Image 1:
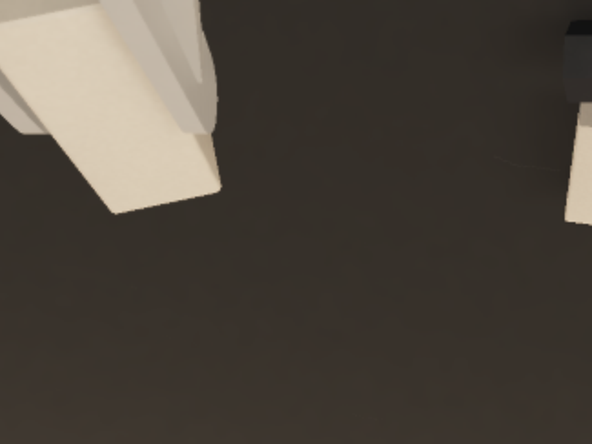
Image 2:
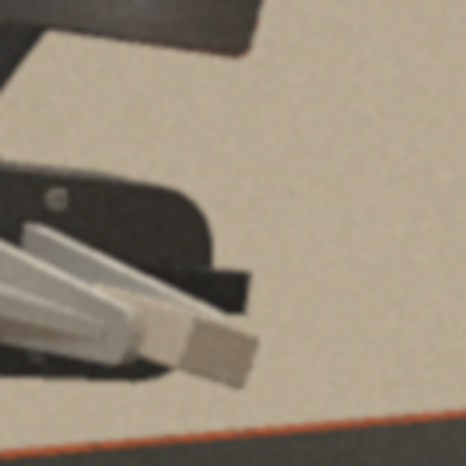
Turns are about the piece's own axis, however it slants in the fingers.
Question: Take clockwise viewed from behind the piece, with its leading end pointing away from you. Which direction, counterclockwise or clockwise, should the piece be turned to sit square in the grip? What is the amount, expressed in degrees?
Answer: clockwise, 13 deg
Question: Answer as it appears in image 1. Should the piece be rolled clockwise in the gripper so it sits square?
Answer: yes
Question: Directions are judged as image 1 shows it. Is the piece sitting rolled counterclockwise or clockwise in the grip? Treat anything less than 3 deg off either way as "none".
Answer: counterclockwise
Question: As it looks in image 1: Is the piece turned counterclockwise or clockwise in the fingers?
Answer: counterclockwise
